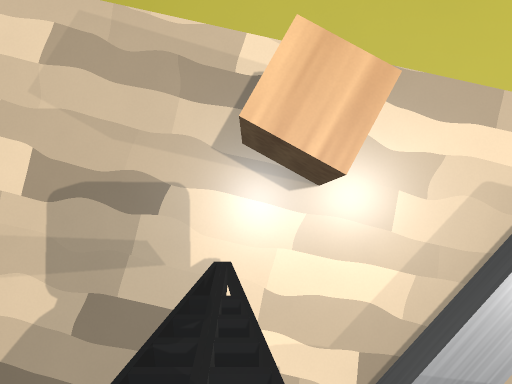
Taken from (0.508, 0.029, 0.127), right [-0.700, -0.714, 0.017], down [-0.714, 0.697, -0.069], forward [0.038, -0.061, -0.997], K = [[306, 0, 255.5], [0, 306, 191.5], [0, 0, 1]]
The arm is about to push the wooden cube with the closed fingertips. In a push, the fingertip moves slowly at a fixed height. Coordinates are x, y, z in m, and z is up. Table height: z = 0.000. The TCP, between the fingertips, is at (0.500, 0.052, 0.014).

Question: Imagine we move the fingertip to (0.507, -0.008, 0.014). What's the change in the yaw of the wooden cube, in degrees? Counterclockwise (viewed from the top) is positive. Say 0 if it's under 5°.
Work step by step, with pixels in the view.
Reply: The push goes from (222, 272) to (323, 146).
In the view, it goes mostly up.
The center of mass is at (309, 112). Projected to the push's height, it's at (307, 116).
The push's line passes right of the center of mass.
Pushing up, right of the center of mass, turns it counterclockwise.
Answer: 26

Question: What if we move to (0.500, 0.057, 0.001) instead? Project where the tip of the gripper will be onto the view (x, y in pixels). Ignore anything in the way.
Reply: (215, 276)

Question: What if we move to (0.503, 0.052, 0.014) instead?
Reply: (216, 265)

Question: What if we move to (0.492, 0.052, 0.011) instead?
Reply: (237, 285)

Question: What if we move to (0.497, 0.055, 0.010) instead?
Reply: (222, 281)

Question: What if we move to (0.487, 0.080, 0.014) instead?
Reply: (189, 354)
